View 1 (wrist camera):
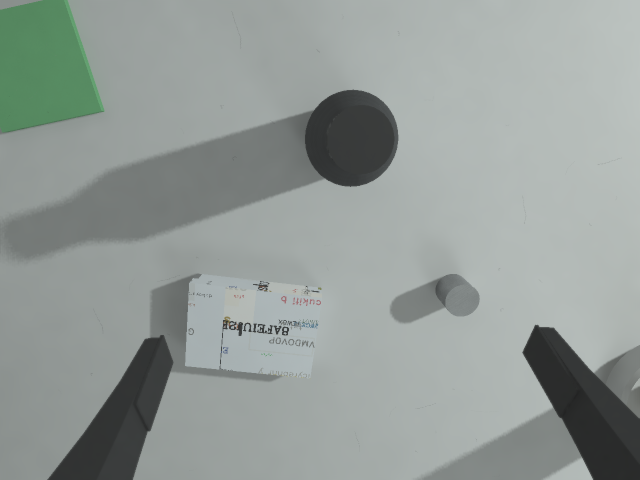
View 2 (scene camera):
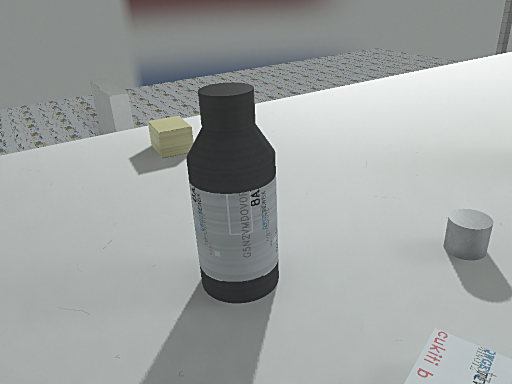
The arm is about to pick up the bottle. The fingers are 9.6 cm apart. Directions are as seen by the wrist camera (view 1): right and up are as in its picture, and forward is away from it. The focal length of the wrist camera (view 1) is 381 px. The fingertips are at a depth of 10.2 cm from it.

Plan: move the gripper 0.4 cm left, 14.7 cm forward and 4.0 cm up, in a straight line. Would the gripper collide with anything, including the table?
No

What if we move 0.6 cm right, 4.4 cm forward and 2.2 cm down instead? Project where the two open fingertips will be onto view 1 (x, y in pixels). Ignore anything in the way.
(229, 373) and (480, 366)

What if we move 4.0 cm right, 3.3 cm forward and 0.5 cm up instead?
(320, 307) and (590, 300)
